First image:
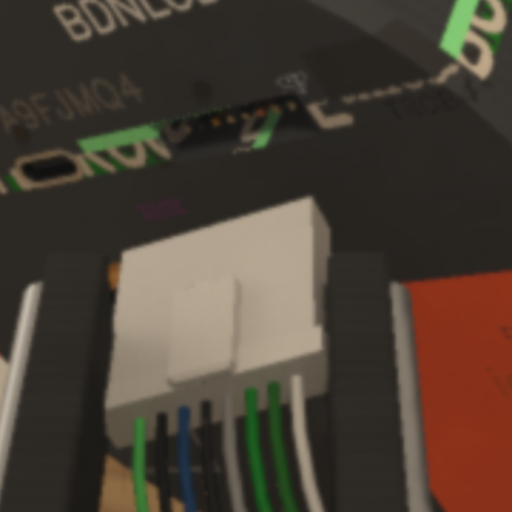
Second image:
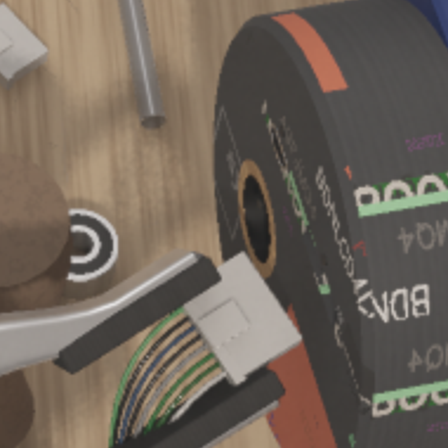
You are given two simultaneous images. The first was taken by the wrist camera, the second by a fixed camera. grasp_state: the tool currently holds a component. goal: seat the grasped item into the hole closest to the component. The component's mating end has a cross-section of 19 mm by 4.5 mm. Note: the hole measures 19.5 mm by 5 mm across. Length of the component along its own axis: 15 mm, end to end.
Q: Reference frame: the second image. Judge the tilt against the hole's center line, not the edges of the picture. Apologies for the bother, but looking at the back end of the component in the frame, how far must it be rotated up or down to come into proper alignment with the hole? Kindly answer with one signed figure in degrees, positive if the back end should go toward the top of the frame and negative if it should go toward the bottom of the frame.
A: +22°
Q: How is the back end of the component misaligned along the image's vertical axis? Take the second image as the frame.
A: Tilted down
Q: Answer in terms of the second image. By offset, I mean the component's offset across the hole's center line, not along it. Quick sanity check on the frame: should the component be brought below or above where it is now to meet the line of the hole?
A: Above
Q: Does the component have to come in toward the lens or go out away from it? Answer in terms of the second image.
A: in
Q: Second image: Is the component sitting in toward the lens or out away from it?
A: out
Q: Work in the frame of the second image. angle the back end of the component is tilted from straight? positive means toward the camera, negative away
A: -3°
